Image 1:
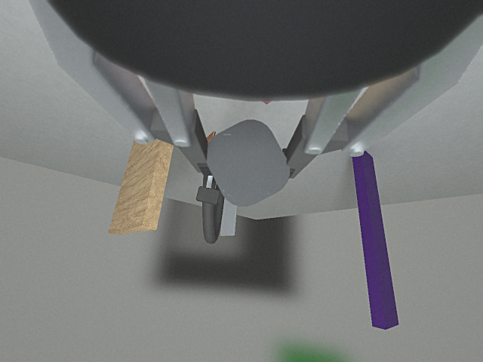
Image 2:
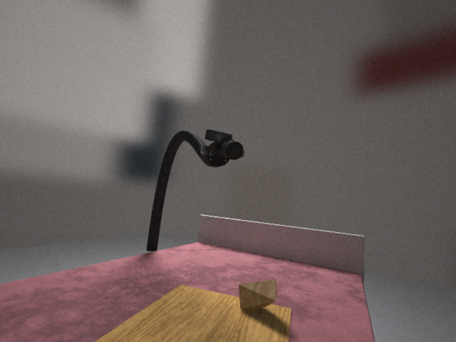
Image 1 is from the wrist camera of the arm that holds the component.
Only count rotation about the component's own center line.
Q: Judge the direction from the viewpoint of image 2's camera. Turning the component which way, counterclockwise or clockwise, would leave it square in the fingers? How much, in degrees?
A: counterclockwise, 31°
